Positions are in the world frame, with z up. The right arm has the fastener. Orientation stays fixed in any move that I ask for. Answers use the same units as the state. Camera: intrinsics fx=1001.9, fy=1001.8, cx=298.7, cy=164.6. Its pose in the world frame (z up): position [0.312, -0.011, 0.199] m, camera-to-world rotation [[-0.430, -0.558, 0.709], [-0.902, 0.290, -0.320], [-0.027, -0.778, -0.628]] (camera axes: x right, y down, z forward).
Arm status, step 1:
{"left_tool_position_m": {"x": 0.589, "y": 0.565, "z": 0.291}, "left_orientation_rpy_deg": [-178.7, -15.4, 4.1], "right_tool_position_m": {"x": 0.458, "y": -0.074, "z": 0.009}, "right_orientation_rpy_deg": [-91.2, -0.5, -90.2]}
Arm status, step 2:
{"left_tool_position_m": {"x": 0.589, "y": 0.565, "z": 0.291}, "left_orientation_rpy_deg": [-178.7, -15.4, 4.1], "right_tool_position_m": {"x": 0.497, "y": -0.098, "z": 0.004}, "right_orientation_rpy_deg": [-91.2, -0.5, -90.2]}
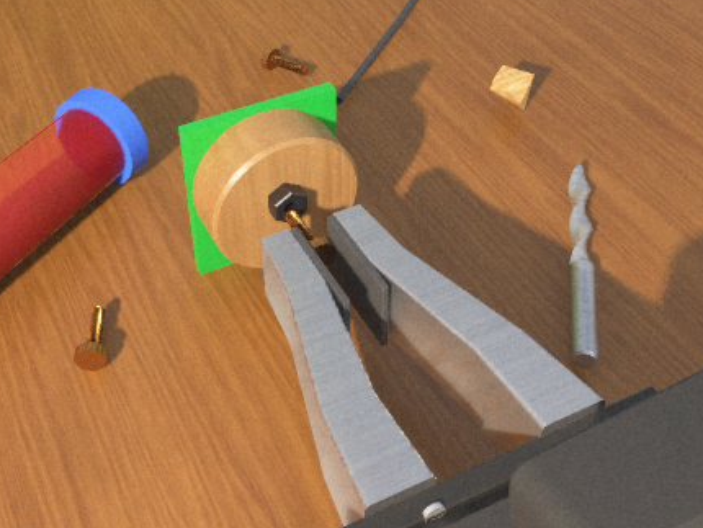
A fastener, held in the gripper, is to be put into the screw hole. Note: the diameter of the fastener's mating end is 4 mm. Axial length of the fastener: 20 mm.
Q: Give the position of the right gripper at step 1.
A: {"x": 0.458, "y": -0.074, "z": 0.009}
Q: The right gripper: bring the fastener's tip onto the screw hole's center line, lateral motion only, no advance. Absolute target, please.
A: {"x": 0.497, "y": -0.099, "z": 0.005}
